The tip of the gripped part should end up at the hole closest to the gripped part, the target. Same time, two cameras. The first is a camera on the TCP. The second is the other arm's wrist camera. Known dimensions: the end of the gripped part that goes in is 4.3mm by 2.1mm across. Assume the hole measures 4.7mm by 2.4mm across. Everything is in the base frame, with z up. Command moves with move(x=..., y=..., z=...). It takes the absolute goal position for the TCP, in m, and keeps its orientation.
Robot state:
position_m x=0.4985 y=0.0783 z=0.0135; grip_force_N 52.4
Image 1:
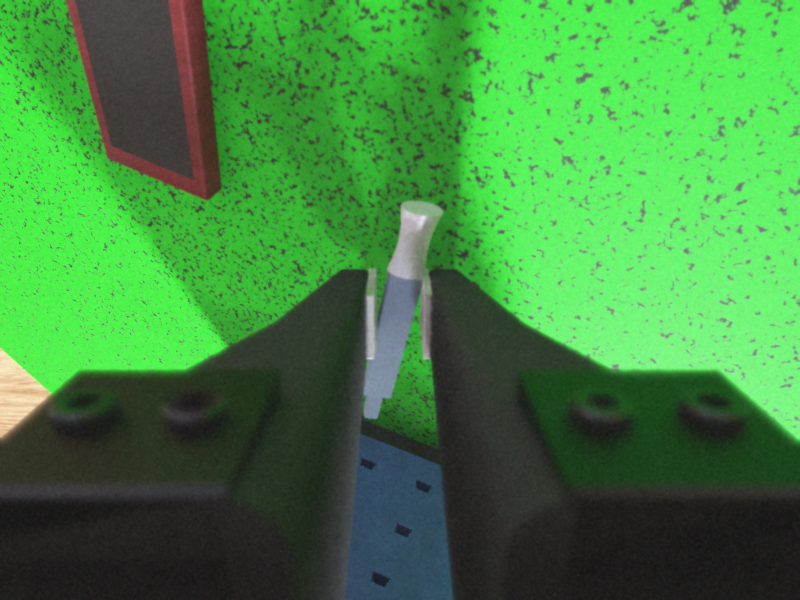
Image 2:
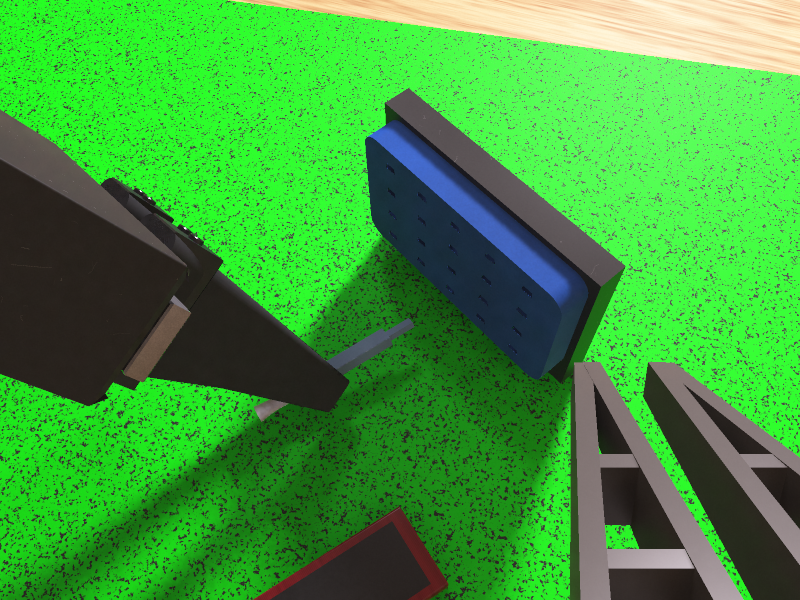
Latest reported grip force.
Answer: 52.4 N

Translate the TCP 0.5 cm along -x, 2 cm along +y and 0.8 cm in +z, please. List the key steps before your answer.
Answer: Now at x=0.4985 y=0.0783 z=0.0135
Move by x=-0.0050 y=0.0200 z=0.0080
x: 0.4985 - 0.0050 = 0.4935
y: 0.0783 + 0.0200 = 0.0983
z: 0.0135 + 0.0080 = 0.0215
Answer: move(x=0.4935, y=0.0983, z=0.0215)
